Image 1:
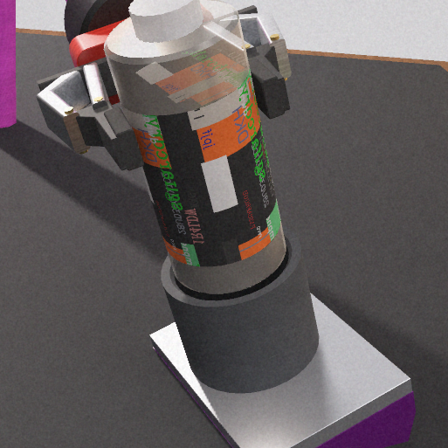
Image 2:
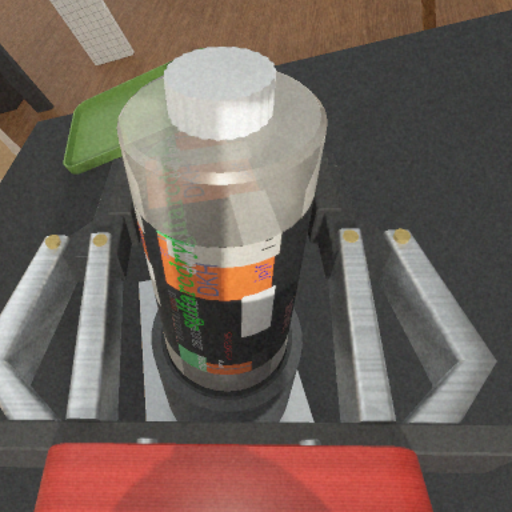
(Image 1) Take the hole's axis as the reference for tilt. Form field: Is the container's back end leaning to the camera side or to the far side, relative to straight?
The back end leans 2° to the camera side.

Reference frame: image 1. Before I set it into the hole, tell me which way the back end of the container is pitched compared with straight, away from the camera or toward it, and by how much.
Toward the camera by 2°

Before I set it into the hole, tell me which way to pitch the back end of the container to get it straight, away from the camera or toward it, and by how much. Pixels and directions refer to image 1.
Away from the camera by 2°
